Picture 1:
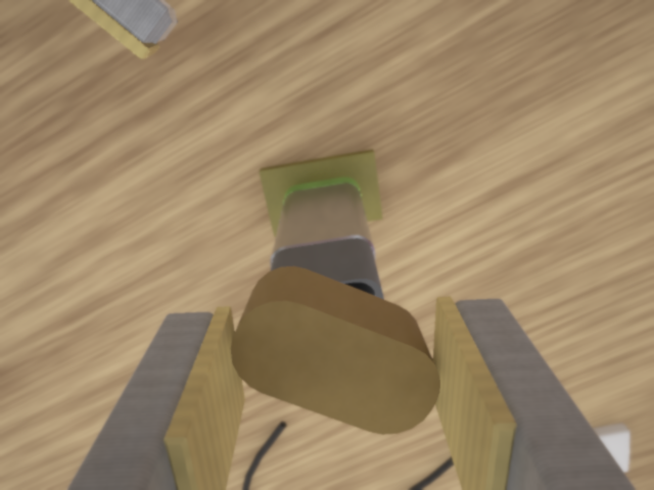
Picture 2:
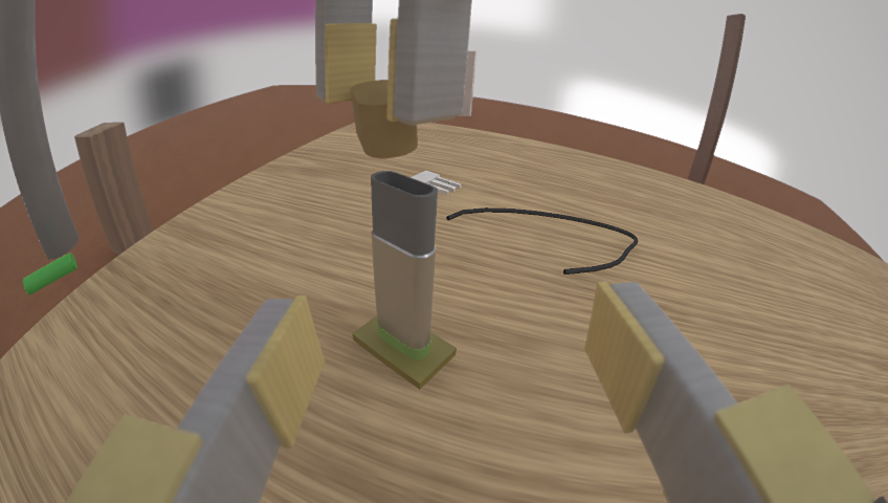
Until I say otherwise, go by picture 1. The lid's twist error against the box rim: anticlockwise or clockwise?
The twist error is clockwise.
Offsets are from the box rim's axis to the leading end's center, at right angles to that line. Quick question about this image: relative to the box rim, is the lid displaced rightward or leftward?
It's displaced rightward.
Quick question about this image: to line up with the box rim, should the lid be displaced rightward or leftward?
It should be displaced leftward.
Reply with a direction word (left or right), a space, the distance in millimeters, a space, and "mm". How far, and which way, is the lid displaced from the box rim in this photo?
right 3 mm
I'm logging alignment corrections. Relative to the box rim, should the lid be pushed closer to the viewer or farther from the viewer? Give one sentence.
It should be pushed farther from the viewer.
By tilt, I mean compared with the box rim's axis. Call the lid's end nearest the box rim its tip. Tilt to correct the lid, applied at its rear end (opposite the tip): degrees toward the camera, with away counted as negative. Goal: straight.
-8°
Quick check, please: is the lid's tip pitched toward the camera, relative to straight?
No
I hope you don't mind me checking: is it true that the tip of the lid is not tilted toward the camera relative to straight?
Yes
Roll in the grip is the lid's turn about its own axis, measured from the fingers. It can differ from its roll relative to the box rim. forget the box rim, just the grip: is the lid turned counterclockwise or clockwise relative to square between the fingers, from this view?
clockwise
